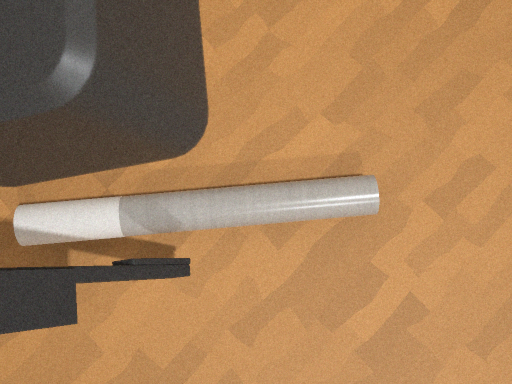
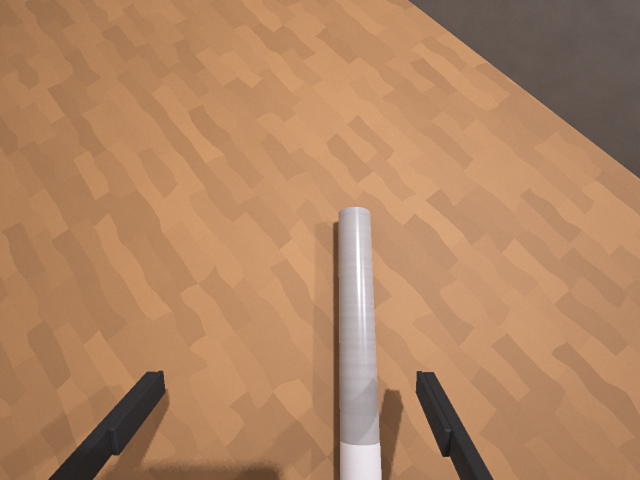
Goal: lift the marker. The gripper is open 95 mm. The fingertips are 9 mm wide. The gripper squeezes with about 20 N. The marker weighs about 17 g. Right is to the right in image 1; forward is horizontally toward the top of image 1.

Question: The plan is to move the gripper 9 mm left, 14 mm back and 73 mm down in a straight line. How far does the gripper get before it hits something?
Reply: About 25 mm
